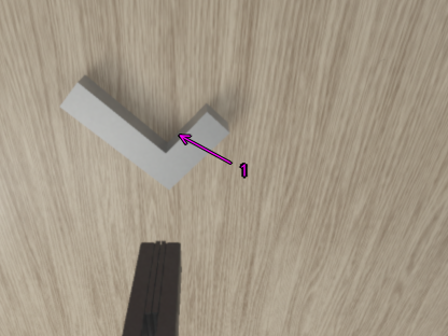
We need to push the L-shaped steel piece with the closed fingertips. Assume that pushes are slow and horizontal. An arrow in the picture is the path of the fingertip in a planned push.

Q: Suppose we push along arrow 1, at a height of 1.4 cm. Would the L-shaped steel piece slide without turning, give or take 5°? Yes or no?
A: No
